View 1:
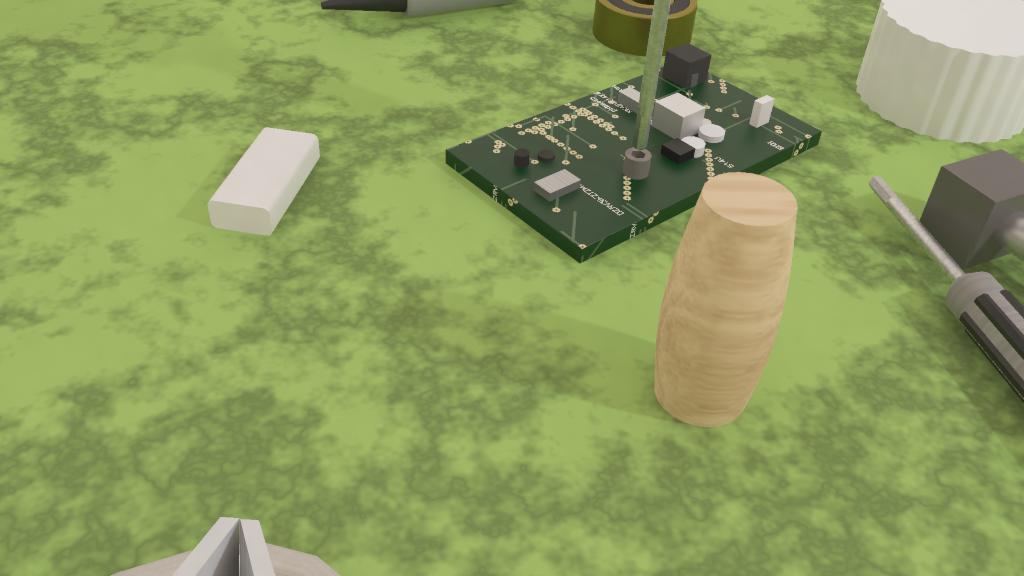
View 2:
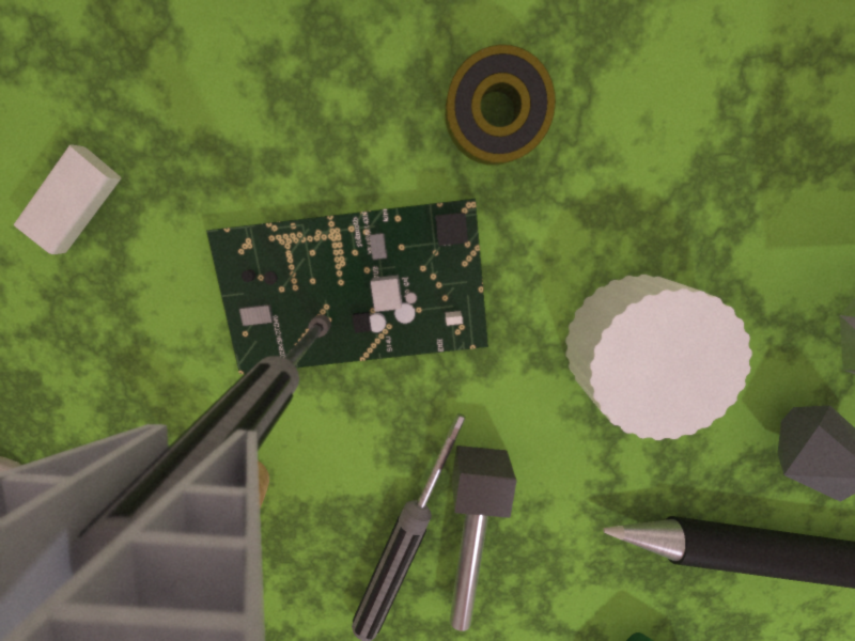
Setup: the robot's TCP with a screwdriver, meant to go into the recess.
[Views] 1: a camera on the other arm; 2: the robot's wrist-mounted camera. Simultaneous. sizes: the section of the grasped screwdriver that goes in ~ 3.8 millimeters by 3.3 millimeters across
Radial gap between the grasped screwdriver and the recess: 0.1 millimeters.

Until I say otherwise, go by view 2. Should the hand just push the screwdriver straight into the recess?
Not yet. Twist the screwdriver 11 deg anticlockwise, as seen from its tail end. Then push it straight in.
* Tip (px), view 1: (639,146)
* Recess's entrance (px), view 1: (638,154)
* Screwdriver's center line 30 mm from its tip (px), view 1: (656,40)
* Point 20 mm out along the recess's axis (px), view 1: (649,86)
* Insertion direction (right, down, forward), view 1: [-0.05, 0.77, 0.64]
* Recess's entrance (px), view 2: (318,327)
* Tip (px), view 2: (316,329)
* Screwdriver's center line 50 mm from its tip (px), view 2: (271,383)
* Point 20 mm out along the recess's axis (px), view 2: (304,344)
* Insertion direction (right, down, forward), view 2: [0.00, -0.25, 0.97]
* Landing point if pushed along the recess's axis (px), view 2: (318,327)
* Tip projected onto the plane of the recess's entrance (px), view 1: (638,154)
